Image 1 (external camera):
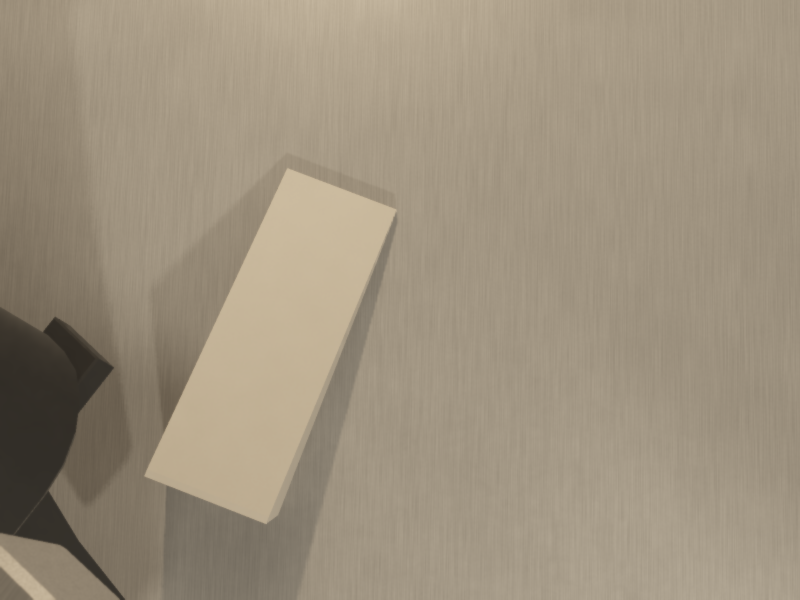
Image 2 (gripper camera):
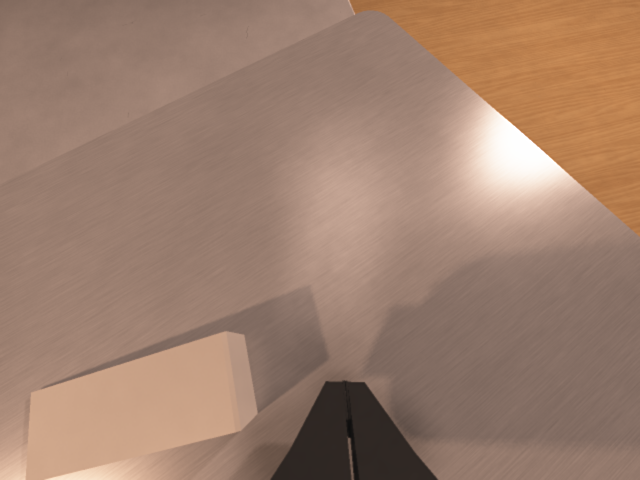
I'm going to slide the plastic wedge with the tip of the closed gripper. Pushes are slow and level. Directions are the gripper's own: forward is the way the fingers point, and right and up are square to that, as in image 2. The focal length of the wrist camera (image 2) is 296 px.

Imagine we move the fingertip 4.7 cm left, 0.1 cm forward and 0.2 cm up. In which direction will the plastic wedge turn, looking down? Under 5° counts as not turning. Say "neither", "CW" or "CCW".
neither

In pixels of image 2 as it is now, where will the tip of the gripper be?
(226, 380)

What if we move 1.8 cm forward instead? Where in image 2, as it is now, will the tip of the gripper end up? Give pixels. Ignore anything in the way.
(341, 358)

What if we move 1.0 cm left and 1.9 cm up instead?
(320, 347)

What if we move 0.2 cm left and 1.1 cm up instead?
(340, 365)
